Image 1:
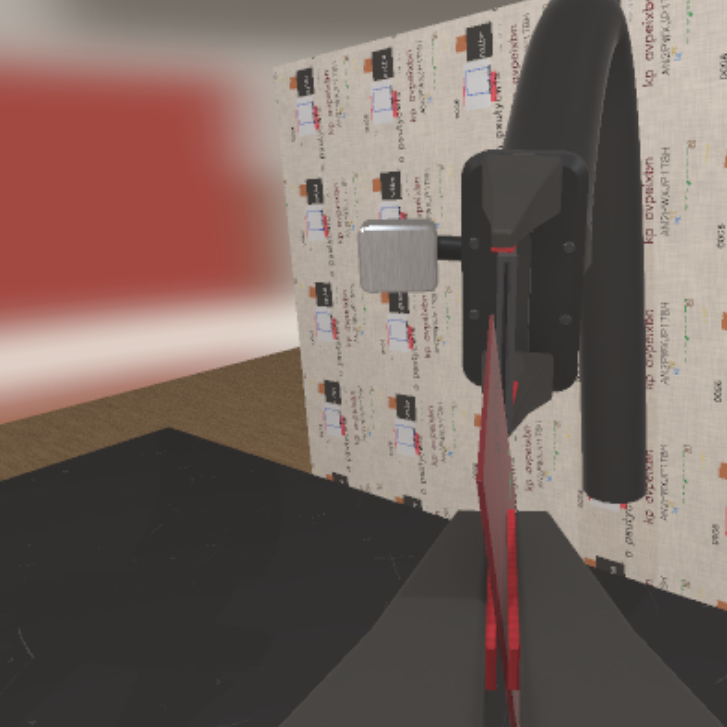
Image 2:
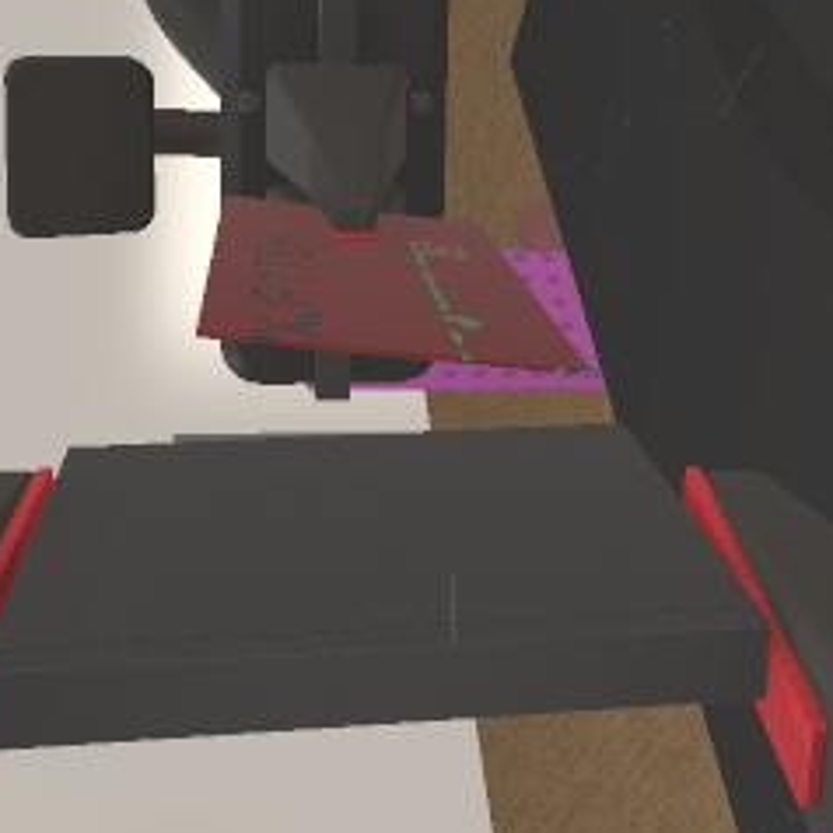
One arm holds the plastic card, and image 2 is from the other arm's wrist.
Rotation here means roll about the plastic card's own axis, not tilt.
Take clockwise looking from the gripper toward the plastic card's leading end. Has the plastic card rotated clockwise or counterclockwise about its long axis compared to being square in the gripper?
counterclockwise
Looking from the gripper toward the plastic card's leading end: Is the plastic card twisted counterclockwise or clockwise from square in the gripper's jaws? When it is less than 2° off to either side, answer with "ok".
counterclockwise
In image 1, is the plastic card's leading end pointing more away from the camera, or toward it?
away
